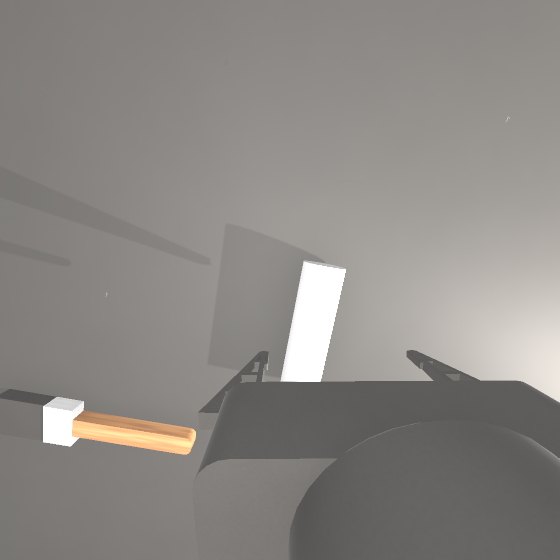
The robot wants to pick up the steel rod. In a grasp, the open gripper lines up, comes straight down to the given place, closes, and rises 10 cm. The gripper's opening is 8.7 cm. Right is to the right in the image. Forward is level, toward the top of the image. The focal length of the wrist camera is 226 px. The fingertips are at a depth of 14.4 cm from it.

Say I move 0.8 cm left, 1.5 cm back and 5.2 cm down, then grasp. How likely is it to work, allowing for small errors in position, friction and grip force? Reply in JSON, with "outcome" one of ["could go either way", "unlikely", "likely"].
{"outcome": "likely"}

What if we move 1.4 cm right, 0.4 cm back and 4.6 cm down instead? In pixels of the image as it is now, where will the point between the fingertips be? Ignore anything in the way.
(340, 330)

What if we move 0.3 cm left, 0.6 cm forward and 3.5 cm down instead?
(323, 324)
